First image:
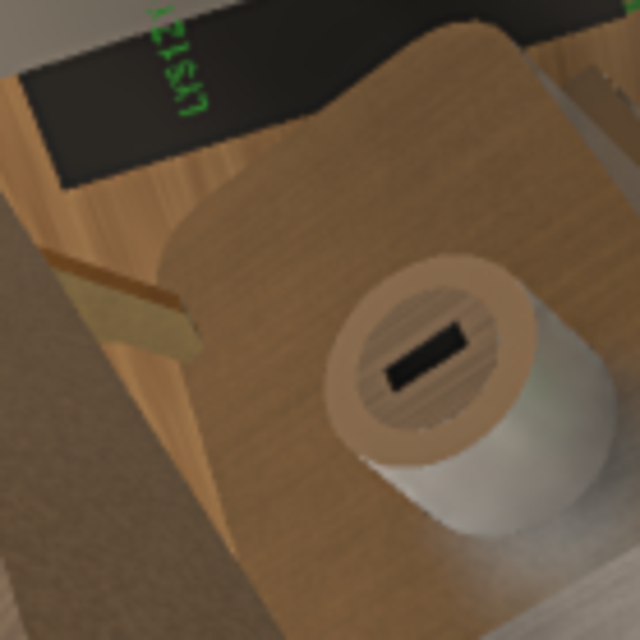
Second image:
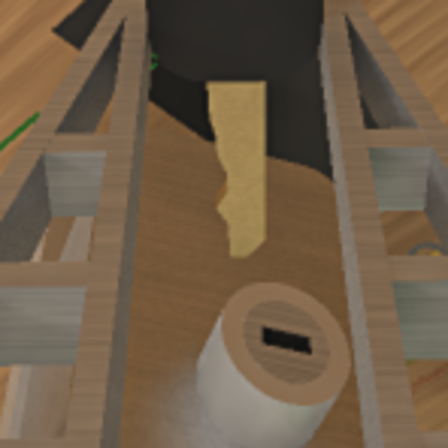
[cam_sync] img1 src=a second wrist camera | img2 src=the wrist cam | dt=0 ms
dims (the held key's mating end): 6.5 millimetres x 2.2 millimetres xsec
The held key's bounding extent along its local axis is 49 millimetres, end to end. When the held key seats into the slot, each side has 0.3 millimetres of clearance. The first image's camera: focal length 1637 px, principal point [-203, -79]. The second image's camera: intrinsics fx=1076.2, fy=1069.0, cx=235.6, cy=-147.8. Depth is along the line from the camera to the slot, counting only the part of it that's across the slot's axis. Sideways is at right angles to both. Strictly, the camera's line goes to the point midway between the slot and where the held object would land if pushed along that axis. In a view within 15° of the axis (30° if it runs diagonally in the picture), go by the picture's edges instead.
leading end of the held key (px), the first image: [193, 345]
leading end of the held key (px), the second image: [238, 250]

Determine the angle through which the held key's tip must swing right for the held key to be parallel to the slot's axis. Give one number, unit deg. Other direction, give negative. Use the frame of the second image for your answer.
-18

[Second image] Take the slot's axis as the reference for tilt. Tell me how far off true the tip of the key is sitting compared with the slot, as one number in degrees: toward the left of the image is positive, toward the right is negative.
-18°

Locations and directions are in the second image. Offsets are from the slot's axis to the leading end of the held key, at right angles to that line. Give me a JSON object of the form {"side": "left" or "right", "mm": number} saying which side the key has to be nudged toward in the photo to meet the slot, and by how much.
{"side": "right", "mm": 10.9}
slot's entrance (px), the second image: [286, 340]
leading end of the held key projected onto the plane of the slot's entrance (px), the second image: [203, 319]
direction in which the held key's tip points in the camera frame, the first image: [0.92, 0.35, 0.20]
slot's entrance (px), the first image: [425, 357]
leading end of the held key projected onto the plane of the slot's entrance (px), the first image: [304, 434]
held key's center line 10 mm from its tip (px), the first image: [81, 306]

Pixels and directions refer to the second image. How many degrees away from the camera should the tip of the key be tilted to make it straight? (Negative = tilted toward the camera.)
-9°

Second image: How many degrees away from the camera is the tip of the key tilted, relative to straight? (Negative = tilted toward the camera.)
9°
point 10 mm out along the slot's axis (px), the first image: [348, 290]
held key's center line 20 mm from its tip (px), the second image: [236, 133]
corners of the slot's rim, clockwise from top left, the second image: [261, 326], [310, 337], [311, 355], [261, 344]

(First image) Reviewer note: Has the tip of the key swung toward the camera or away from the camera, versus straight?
The tip has swung 7° toward the camera.

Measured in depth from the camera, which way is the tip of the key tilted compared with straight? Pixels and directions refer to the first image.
Toward the camera
